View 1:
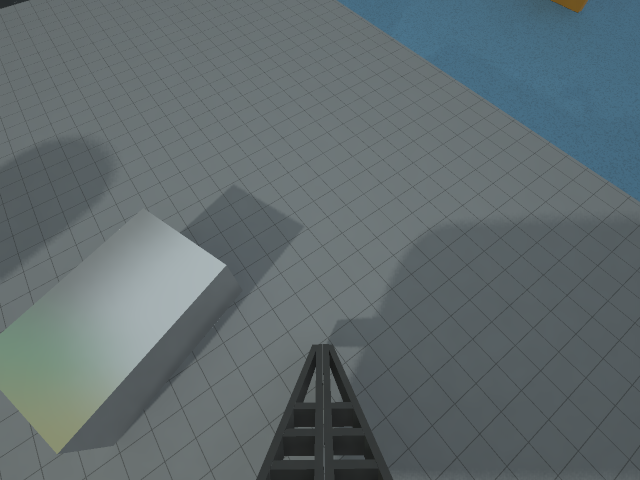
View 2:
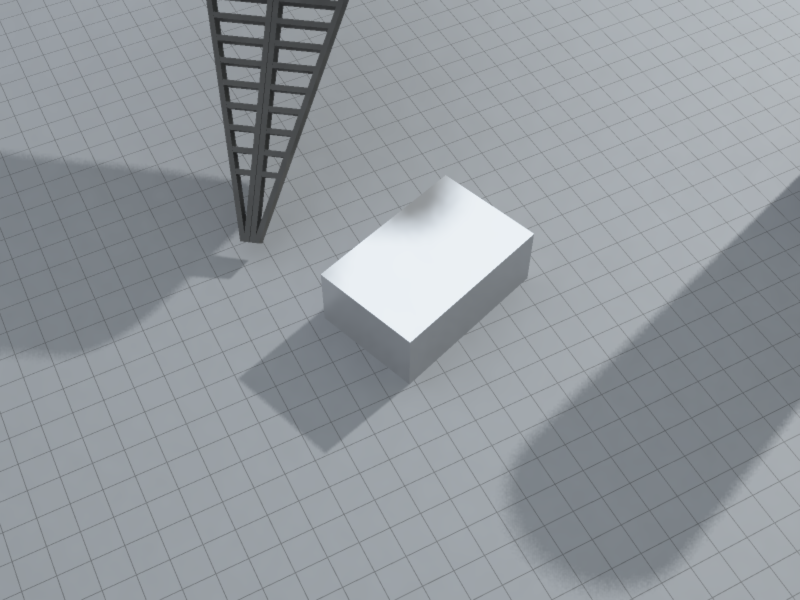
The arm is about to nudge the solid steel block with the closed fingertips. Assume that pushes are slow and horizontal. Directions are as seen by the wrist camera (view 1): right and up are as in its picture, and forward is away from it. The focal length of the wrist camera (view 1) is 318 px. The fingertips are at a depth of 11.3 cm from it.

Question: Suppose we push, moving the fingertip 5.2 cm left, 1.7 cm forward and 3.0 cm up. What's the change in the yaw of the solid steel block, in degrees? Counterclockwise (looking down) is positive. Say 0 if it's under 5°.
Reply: 26

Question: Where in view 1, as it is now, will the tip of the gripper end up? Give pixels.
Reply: [194, 265]

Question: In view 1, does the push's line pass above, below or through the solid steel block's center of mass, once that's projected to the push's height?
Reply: Above it
